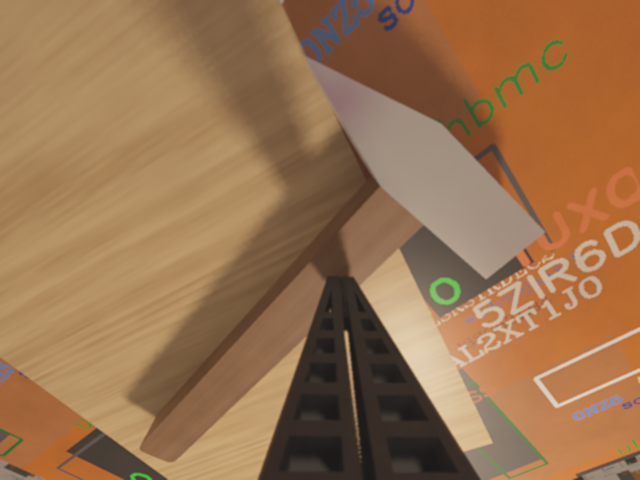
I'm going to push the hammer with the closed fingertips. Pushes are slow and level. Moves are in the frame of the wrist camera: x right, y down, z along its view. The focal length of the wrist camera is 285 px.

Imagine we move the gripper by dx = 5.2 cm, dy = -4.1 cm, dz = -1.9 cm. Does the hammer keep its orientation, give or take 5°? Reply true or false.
false

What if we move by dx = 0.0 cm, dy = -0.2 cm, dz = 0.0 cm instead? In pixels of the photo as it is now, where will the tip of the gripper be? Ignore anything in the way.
(340, 278)

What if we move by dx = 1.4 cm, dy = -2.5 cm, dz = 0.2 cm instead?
(370, 228)

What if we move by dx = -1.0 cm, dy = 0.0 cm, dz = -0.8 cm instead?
(318, 285)

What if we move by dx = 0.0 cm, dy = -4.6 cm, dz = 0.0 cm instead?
(340, 183)

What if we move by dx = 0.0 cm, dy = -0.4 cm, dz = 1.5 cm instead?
(338, 270)
